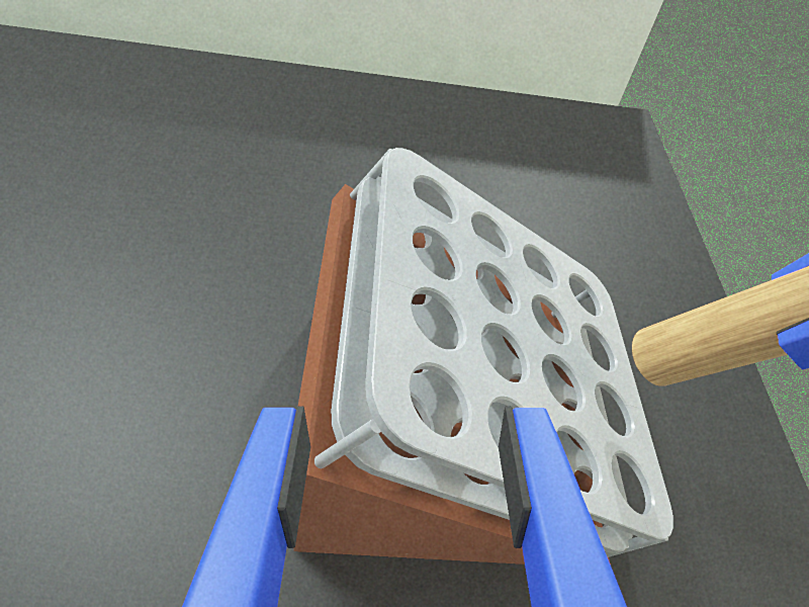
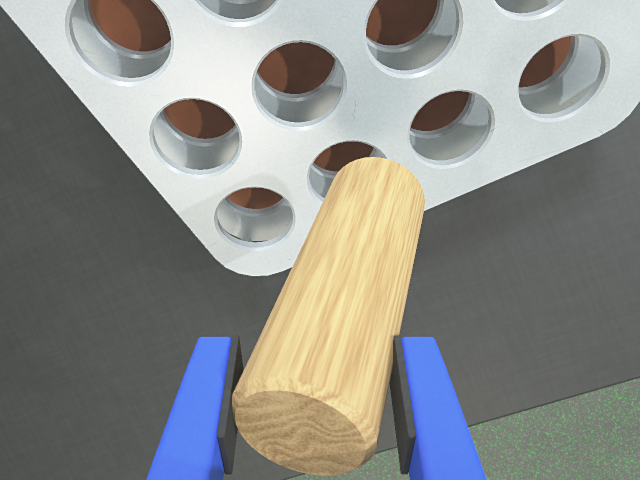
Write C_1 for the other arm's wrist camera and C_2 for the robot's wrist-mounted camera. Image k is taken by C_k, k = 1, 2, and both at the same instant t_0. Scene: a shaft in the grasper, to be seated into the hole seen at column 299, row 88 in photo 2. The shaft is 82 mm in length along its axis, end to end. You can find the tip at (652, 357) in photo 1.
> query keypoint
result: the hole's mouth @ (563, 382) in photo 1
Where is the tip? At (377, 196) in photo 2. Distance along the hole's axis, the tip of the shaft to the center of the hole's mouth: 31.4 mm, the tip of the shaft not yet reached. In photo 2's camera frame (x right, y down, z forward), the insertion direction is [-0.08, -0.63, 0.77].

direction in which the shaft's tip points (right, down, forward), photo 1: [-0.42, 0.33, 0.85]
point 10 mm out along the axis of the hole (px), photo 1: (580, 373)
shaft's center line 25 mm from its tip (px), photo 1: (697, 343)

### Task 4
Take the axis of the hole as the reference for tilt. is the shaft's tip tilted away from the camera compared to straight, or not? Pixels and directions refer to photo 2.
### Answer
yes

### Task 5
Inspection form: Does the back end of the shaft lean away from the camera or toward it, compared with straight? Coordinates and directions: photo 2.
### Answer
The back end leans 7° toward the camera.

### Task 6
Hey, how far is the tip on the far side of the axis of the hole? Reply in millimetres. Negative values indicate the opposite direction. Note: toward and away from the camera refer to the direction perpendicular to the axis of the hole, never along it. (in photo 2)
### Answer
24.9

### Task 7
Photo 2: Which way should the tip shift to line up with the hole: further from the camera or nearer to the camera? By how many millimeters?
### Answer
24.9 mm nearer
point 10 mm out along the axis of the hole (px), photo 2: (301, 102)
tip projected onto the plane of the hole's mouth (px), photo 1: (597, 385)
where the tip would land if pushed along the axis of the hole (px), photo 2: (362, 143)
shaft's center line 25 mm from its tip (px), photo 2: (361, 247)
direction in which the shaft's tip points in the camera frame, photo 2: [0.26, -0.58, 0.77]

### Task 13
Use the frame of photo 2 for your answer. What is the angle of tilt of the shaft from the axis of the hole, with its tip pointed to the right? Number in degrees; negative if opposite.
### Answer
19

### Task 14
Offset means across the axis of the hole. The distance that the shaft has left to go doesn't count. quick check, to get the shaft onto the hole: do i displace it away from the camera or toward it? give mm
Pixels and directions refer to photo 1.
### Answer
toward the camera, 28.3 mm

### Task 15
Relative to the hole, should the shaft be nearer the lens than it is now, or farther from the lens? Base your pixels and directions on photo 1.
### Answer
Nearer
